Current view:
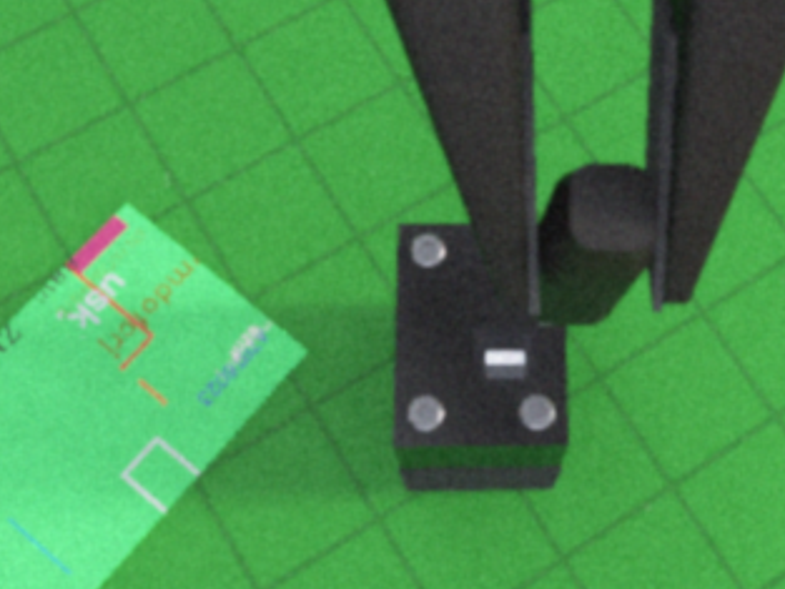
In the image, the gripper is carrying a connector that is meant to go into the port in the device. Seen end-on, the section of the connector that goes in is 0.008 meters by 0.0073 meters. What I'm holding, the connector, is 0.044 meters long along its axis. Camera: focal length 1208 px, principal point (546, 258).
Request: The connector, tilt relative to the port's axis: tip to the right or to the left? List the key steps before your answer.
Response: Tip at (556, 301)
30 mm back along its center line: (591, 243)
If it were straight, that would be at (572, 233)
The difference has a component of 18.3 px to the right
At about 8.14 px/mm, that's 18.3 / 8.14 = 2.2 mm
Its back end leans asin(2.2 / 30) = 4° that way, so its tip points to the left
Answer: left

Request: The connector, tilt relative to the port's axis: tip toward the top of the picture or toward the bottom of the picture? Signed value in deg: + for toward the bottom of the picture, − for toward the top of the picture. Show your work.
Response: Tip at (556, 301)
30 mm back along its center line: (591, 243)
If it were straight, that would be at (572, 233)
The difference has a component of 8.9 px toward the bottom of the picture
At about 7.71 px/mm, that's 8.9 / 7.71 = 1.2 mm
Its back end leans asin(1.2 / 30) = 2° that way, so its tip points toward the top of the picture
Answer: -2

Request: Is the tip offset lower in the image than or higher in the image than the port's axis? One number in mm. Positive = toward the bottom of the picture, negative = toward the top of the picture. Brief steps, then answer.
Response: Tip at (556, 301), port at (505, 356)
Gap along the axis ≈ 35.5 mm
Pushed straight in, it lands at (543, 358)
Its miss has a component of 1.4 px toward the bottom of the picture
Scale that way ≈ 5.61 px/mm
Offset = 1.4 / 5.61 = 0.2 mm
Answer: 0.2
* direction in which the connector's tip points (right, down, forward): [-0.13, 0.27, 0.95]
